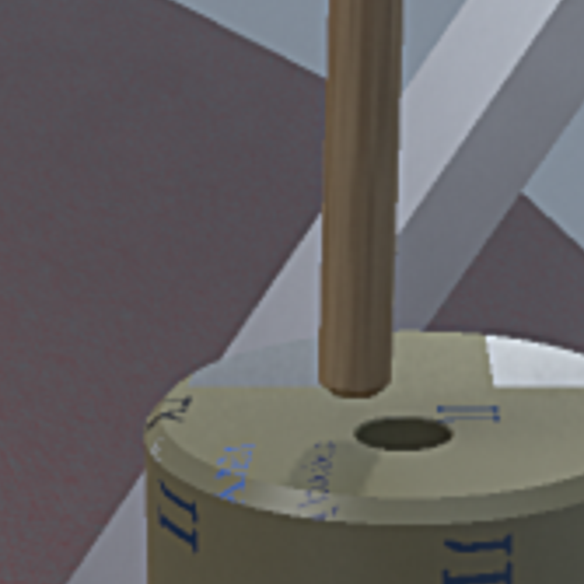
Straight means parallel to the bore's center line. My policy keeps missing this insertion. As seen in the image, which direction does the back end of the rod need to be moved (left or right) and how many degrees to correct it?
Left, 2 degrees
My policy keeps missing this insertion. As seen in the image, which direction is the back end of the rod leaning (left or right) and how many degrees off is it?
Right, 2 degrees
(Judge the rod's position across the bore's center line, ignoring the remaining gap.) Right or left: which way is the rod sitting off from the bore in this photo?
left
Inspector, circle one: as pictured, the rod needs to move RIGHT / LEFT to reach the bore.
Right
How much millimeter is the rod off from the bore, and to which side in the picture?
3.5 mm to the left
